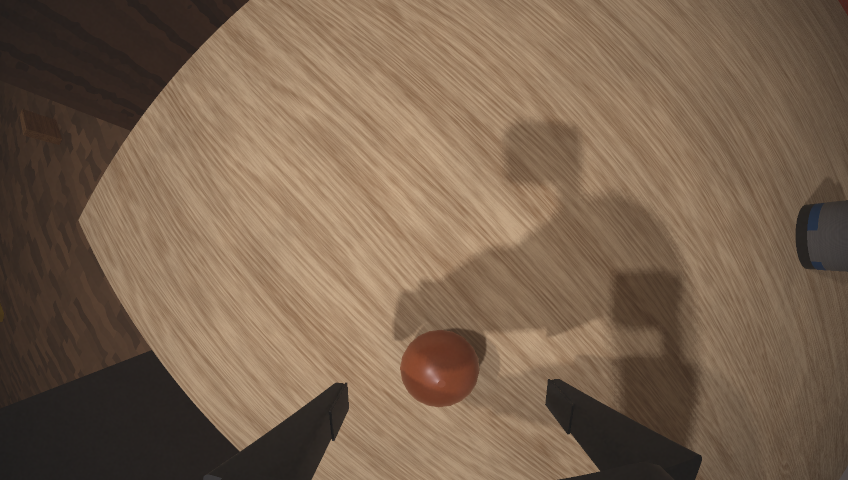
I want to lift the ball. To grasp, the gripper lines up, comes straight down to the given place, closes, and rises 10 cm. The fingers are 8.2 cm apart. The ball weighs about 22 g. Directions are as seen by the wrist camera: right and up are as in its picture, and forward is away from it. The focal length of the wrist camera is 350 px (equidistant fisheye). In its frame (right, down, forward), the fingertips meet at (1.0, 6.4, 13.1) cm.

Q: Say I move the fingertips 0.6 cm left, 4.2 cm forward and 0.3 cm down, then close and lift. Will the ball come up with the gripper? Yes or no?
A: Yes
